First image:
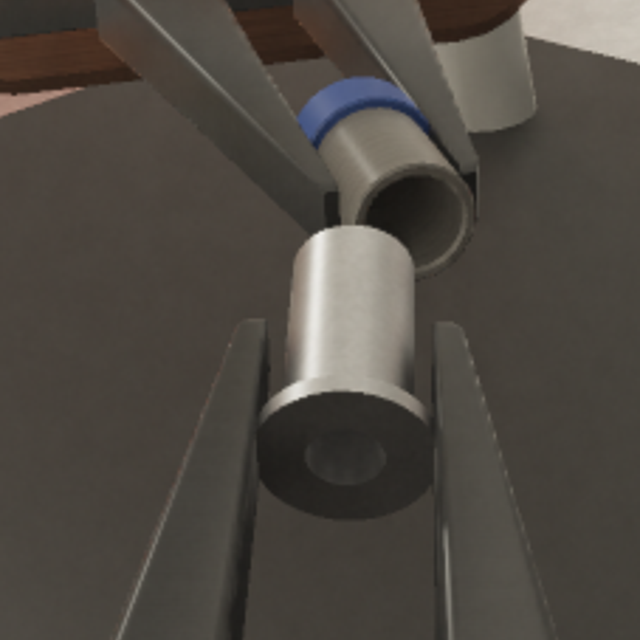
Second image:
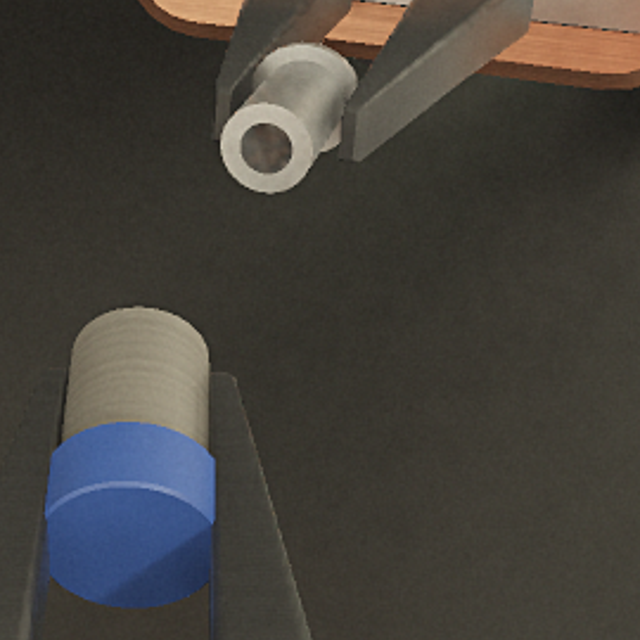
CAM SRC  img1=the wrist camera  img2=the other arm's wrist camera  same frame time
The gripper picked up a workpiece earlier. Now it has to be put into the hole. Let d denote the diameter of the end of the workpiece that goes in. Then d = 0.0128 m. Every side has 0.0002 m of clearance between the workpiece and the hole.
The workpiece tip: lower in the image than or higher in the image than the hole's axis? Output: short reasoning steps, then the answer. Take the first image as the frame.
Tip at [353, 272], hole at [414, 224]
Gap along the axis ≈ 30.9 mm
Pushed straight in, it lands at [289, 162]
Its miss has a component of 74.2 px toward the top of the picture
Scale that way ≈ 7.26 px/mm
Offset = 74.2 / 7.26 = 10.2 mm
So: higher
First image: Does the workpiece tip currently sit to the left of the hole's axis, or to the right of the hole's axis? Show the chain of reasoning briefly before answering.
Tip at [353, 272], hole at [414, 224]
Gap along the axis ≈ 30.9 mm
Pushed straight in, it lands at [289, 162]
Its miss has a component of 126.4 px left
Scale that way ≈ 7.71 px/mm
Offset = 126.4 / 7.71 = 16.4 mm
So: left
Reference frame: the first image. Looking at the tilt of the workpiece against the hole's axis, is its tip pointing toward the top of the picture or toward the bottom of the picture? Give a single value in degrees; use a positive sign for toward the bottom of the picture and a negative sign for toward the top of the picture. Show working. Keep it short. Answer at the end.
Tip at [353, 272]
20 mm back along its center line: [347, 410]
If it were straight, that would be at [408, 366]
The difference has a component of 44.5 px toward the bottom of the picture
At about 9.18 px/mm, that's 44.5 / 9.18 = 4.8 mm
Its back end leans asin(4.8 / 20) = 14° that way, so its tip points toward the top of the picture
So: -14
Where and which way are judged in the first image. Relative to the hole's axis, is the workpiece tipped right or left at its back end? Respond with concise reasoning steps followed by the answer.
Tip at [353, 272]
20 mm back along its center line: [347, 410]
If it were straight, that would be at [408, 366]
The difference has a component of 56.2 px left
At about 10.27 px/mm, that's 56.2 / 10.27 = 5.5 mm
Its back end leans asin(5.5 / 20) = 16° that way, so its tip points right
So: left
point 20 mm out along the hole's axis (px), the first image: [464, 295]
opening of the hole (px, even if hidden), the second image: [140, 358]
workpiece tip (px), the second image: [266, 148]
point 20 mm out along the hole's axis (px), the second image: [146, 258]
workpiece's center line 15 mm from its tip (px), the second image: [290, 117]
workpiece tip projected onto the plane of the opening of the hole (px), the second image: [276, 292]
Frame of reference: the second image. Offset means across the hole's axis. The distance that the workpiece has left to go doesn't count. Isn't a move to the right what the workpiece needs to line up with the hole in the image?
No
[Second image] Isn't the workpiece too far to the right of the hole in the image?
Yes
